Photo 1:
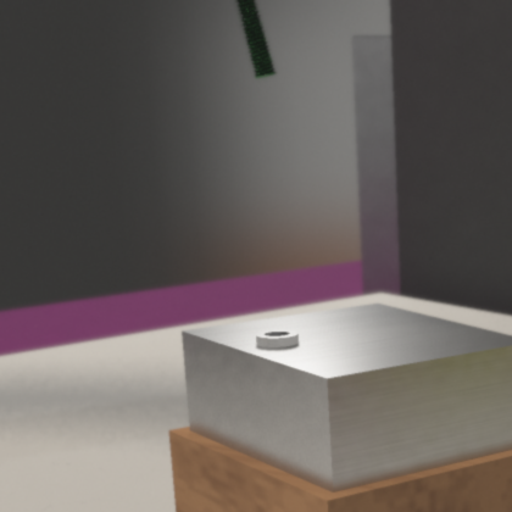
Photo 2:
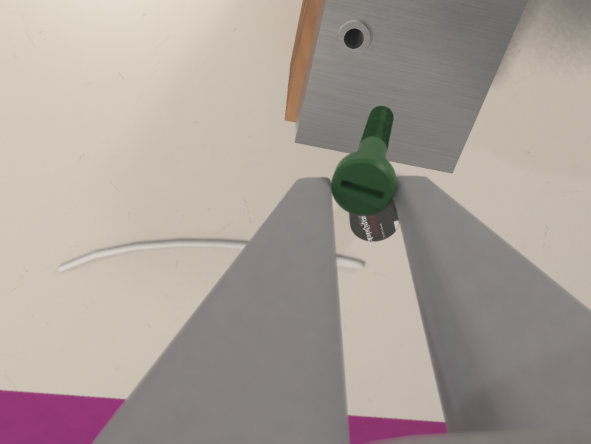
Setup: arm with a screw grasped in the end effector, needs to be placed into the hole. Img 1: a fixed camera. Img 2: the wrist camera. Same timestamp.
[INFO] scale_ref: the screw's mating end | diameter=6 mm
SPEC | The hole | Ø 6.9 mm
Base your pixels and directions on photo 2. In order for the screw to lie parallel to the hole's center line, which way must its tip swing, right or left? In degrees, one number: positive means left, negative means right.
10
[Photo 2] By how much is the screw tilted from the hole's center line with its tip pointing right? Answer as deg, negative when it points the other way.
10
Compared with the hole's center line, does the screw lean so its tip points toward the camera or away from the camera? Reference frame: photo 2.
away
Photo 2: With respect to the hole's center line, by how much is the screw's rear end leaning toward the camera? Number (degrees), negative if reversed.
8
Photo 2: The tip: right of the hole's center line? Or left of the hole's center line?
right
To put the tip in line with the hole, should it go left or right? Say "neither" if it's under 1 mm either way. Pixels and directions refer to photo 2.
left
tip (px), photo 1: [265, 75]
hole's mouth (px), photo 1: [277, 333]
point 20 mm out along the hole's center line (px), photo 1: [272, 260]
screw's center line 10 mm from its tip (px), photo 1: [255, 36]
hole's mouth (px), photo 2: [353, 38]
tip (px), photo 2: [381, 117]
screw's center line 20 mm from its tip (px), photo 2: [373, 147]
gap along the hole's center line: 67.9 mm
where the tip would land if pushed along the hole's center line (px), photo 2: [359, 38]
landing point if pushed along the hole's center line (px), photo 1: [281, 332]
